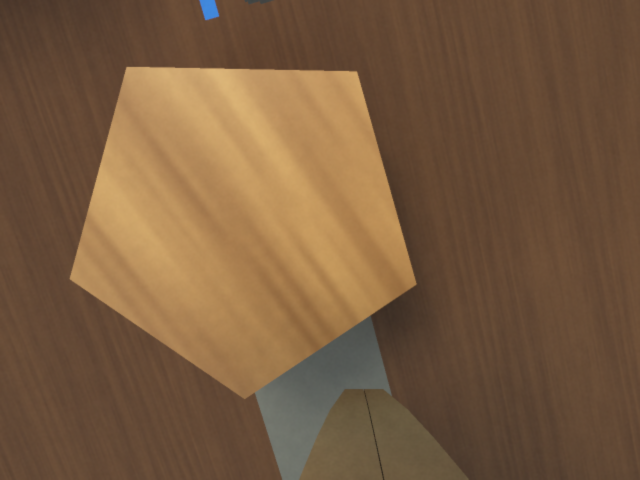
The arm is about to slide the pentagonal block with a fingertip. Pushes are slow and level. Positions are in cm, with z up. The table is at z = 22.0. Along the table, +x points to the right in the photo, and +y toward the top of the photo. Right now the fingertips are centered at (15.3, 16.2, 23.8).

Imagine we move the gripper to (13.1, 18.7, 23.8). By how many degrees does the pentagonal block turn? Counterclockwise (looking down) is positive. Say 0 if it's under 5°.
-24
